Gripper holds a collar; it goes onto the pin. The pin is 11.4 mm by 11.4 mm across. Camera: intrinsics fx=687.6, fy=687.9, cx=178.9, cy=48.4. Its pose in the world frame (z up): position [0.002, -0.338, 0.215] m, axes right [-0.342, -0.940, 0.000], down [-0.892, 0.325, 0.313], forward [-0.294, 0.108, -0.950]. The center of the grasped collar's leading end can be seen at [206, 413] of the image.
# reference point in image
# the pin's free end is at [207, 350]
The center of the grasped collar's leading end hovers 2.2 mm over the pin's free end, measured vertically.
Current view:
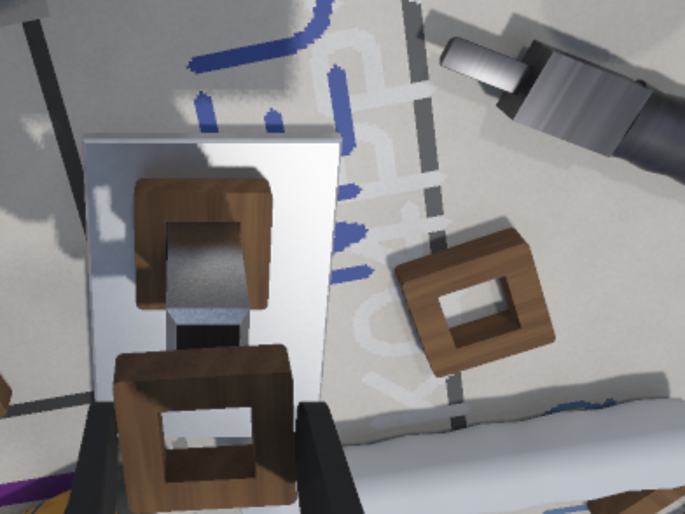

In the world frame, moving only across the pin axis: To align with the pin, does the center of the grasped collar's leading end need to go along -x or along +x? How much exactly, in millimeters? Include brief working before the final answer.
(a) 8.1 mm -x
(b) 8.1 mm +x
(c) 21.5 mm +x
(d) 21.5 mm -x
Move right ≈ 0.7 mm, along [-0.29, -0.96, 0.00]
Move farther from the camera ≈ -8.6 mm, along [-0.96, 0.29, 0.00]
x: 0.7 × -0.29 + -8.6 × -0.96 = 8.1 mm
=> b

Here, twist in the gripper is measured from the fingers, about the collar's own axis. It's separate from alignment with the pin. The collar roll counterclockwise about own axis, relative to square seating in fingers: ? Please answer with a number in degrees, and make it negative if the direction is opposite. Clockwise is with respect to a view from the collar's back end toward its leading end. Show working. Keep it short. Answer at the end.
Across its leading end, its midline runs from [123, 418] to [289, 408]
Square in the fingers, that would run from [123, 413] to [289, 413]
So it's rolled about 4° counterclockwise
=> +4

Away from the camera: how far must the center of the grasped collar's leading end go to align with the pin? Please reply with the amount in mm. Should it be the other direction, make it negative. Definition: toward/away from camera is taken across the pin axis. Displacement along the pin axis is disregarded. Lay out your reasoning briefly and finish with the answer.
Leading end at [206, 413], pin at [207, 350]
Gap along the axis ≈ 2.2 mm
Pushed straight on, it lands at [205, 400]
Its miss has a component of 50.0 px farther from the camera
Scale that way ≈ 5.79 px/mm
Offset = 50.0 / 5.79 = 8.6 mm
=> -8.6

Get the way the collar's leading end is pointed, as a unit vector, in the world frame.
[0.01, 0.00, -1.00]

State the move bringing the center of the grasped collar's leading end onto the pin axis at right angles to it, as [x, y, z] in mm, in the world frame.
[8.1, -3.2, 0.0]

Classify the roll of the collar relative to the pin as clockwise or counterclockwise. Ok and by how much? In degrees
counterclockwise, 4°

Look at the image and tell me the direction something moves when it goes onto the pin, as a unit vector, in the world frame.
[0.00, 0.00, -1.00]

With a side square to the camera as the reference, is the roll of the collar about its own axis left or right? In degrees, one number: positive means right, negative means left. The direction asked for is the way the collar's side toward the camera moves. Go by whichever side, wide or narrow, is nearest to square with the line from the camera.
-2
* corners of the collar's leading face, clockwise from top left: [114, 352], [286, 341], [291, 470], [132, 479]
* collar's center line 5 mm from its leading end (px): [207, 444]
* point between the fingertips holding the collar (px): [206, 423]
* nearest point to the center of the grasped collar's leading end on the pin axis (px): [208, 362]
